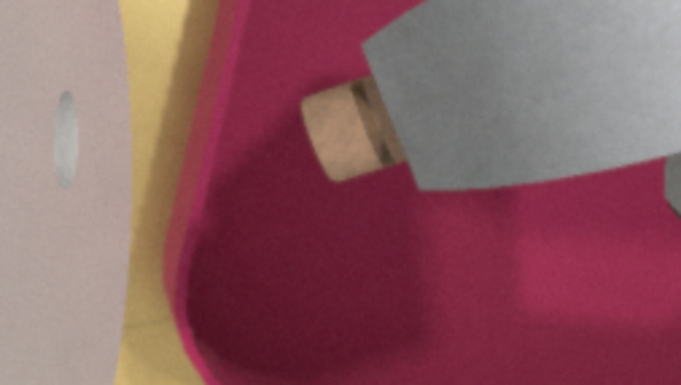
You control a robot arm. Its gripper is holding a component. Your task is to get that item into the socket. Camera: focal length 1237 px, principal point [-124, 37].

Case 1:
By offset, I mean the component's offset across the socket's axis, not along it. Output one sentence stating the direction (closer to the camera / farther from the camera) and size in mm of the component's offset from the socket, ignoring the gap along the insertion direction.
The component is 7.4 mm farther from the camera.
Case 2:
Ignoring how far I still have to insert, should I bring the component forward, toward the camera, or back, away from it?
I should bring it forward.
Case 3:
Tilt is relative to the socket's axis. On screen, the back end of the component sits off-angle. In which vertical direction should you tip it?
Down
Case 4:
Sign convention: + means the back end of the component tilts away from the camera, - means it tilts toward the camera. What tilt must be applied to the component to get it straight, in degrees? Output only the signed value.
+6
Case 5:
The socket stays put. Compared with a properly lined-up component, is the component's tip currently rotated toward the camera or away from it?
The tip is rotated 6° away from the camera.
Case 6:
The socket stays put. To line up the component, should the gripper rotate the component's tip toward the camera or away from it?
Rotate the tip 6° toward the camera.
